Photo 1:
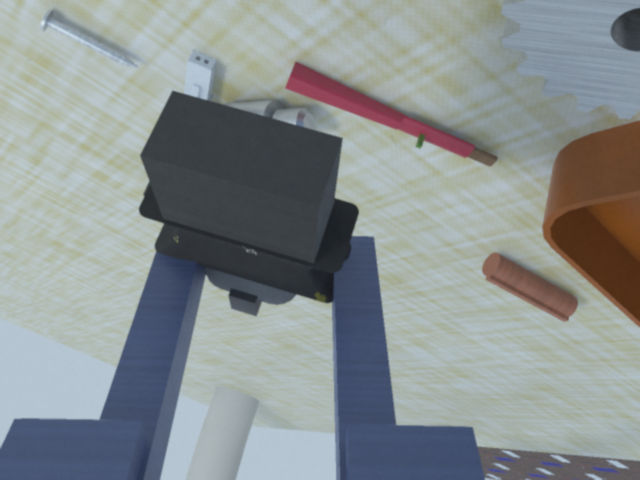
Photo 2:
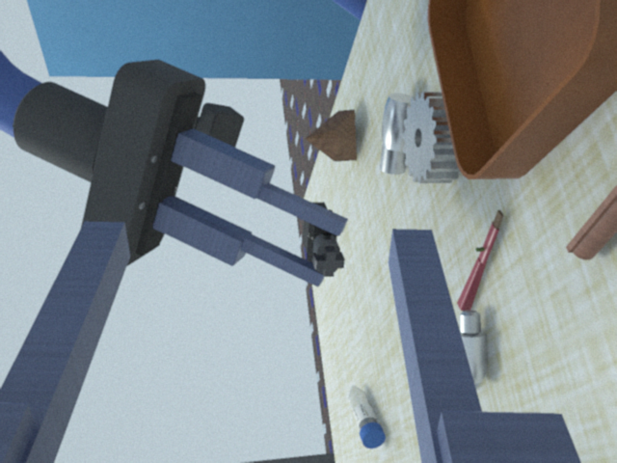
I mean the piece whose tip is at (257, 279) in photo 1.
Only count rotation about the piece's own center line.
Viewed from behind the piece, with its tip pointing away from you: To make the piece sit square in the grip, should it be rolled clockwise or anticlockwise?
anticlockwise
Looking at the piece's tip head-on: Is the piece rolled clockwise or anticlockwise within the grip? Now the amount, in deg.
anticlockwise, 16°
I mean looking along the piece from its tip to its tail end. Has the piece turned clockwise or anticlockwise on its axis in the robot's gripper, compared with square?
anticlockwise
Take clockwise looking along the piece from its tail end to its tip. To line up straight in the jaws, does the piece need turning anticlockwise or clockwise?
anticlockwise
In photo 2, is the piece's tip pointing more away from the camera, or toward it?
toward
